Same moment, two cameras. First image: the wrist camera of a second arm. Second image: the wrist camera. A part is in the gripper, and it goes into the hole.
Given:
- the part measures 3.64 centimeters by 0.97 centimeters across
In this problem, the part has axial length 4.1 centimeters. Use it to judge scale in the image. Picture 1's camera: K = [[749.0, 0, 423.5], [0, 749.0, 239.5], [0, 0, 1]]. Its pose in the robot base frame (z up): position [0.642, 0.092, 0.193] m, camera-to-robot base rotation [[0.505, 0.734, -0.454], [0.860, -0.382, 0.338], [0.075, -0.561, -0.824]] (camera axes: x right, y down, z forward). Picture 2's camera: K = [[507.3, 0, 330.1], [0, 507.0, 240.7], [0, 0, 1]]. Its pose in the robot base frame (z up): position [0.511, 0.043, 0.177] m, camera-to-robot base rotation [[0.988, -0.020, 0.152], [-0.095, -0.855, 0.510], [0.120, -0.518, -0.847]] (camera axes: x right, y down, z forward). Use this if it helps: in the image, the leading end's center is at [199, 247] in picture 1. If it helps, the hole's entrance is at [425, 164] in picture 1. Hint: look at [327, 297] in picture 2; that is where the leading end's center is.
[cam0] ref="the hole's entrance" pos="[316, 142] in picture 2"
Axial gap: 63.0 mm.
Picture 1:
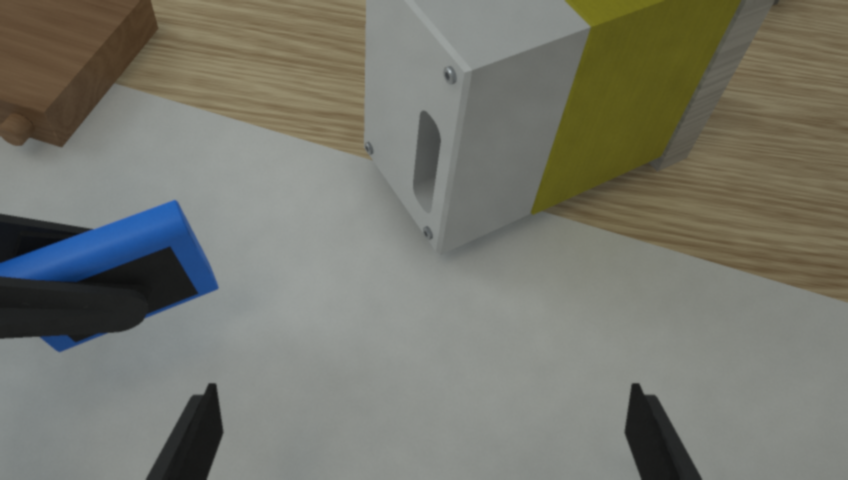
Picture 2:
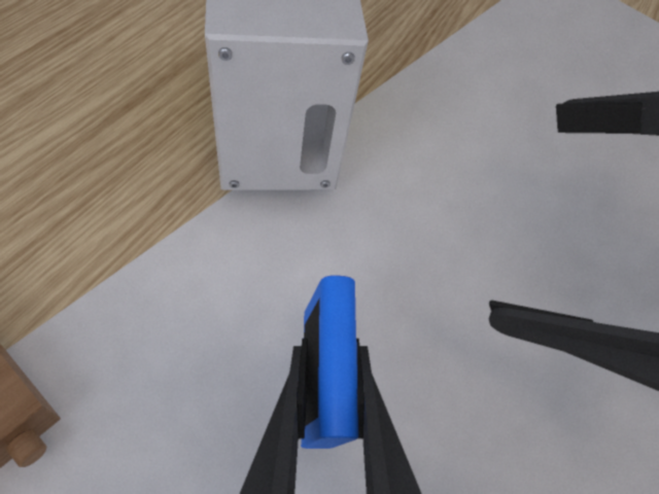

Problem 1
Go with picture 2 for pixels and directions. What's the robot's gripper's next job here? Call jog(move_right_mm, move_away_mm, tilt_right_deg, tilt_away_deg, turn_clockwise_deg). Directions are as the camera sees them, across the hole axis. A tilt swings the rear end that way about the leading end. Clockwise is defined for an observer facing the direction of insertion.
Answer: jog(1.8, 1.2, 6, -4, -5)

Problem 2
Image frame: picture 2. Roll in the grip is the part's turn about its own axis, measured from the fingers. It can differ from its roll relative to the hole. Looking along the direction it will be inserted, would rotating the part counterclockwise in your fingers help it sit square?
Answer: Yes

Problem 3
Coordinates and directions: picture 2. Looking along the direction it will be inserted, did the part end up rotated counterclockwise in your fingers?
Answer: No

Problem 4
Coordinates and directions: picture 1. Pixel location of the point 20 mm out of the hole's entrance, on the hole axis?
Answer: [360, 191]

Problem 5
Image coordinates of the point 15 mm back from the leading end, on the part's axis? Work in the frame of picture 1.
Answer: [138, 270]

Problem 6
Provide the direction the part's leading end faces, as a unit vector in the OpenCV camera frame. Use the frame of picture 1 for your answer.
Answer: [0.90, -0.37, 0.22]

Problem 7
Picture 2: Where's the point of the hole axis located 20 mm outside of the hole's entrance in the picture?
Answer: [321, 185]

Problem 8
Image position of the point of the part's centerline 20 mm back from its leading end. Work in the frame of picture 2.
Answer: [327, 363]

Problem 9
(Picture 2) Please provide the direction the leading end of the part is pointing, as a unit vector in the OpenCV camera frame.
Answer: [0.00, -0.90, 0.44]

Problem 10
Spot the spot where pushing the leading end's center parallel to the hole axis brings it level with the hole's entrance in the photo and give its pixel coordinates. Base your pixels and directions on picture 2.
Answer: [311, 140]

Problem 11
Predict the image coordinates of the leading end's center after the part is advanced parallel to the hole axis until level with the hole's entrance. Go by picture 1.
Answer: [422, 157]

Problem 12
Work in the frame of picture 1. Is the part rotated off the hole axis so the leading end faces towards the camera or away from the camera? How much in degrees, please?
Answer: 7° towards

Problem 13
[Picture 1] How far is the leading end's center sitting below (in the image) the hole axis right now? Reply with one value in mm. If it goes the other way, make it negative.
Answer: -2
